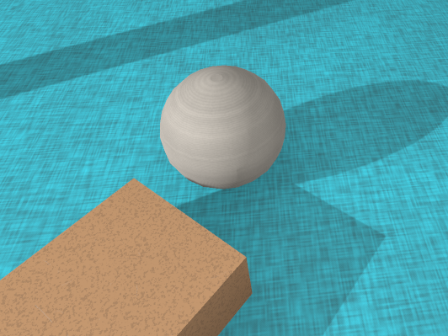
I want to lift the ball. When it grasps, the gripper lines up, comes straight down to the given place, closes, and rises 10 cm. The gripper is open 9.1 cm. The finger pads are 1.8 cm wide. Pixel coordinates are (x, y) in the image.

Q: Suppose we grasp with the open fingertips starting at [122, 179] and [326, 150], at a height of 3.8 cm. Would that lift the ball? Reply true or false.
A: false
